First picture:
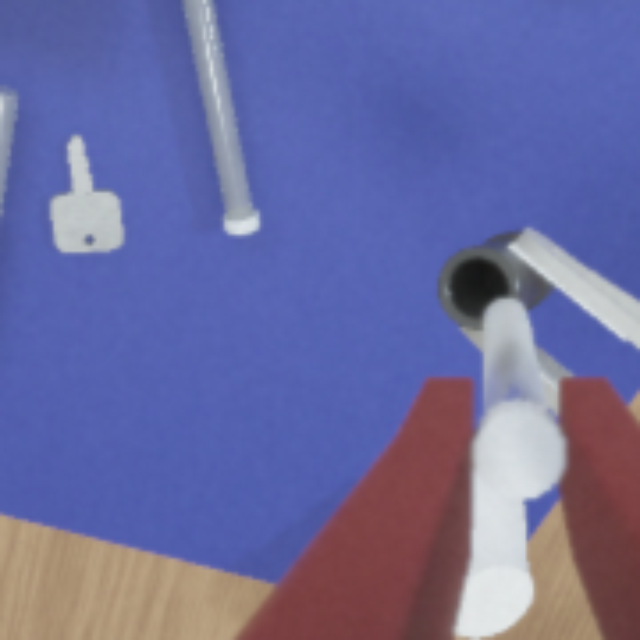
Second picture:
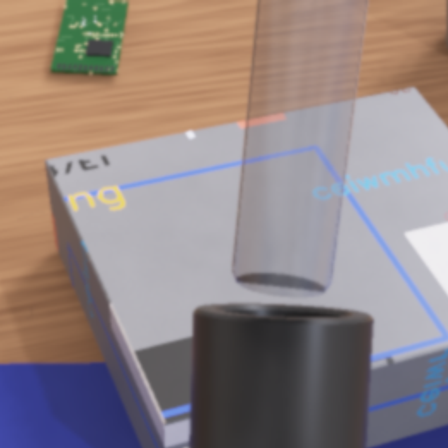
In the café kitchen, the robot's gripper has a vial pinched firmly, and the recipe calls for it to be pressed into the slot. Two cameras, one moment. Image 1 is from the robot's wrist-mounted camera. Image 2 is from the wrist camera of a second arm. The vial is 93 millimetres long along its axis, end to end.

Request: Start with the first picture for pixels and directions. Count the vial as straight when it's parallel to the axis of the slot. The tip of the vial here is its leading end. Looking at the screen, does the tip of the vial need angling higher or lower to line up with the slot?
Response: Lower
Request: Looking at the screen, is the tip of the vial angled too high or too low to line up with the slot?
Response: Too high
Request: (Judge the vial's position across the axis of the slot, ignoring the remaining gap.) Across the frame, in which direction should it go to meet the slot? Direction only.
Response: left
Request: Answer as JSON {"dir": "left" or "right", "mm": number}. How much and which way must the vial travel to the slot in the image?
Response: {"dir": "left", "mm": 7.0}
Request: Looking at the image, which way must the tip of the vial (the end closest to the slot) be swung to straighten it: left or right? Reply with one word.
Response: right
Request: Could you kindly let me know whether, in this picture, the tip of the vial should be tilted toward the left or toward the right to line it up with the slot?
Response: The tip should be tilted toward the right.
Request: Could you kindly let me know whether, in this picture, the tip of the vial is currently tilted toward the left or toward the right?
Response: The tip is tilted toward the left.
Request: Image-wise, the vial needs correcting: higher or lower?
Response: Higher
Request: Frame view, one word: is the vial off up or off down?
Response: down
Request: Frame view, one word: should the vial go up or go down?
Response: up
